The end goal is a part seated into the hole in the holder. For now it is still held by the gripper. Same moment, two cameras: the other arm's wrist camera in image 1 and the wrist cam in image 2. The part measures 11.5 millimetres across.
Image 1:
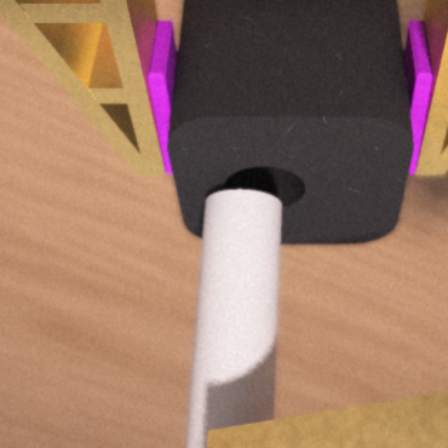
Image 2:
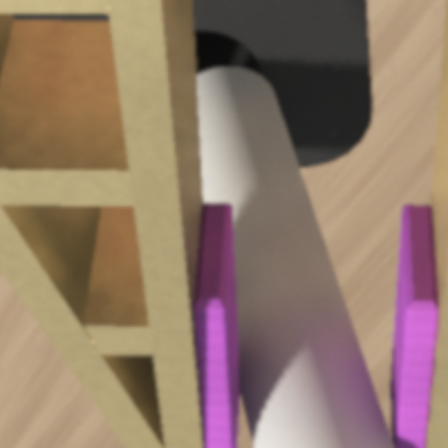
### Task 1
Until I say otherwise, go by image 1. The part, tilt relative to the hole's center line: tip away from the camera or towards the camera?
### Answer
towards

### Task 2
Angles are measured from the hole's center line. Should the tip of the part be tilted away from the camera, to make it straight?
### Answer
Yes

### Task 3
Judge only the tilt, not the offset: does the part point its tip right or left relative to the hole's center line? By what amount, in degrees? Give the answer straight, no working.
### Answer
right, 1°

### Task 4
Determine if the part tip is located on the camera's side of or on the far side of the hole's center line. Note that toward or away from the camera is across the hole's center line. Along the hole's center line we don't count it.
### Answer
far side

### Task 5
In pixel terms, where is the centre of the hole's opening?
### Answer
(264, 189)

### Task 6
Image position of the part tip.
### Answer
(243, 204)

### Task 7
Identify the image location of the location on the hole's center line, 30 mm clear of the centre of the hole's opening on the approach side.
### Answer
(259, 389)

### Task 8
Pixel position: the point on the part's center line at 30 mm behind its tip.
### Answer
(231, 414)

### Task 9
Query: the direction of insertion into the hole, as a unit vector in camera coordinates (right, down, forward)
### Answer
[0.00, -0.80, 0.60]

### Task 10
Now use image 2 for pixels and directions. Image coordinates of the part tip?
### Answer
(222, 111)

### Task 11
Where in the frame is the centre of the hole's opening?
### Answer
(202, 79)

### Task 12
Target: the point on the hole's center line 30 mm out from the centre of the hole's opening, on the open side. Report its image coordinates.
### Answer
(204, 285)

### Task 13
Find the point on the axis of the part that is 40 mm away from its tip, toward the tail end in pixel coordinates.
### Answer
(309, 400)

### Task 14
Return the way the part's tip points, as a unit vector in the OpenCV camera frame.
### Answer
[-0.23, -0.74, 0.64]

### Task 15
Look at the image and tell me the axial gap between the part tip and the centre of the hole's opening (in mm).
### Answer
2 mm

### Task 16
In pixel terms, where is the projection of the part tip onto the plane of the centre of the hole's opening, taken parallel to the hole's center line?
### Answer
(222, 101)

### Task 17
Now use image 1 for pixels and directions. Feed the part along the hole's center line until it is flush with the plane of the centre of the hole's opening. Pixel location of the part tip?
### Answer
(244, 195)
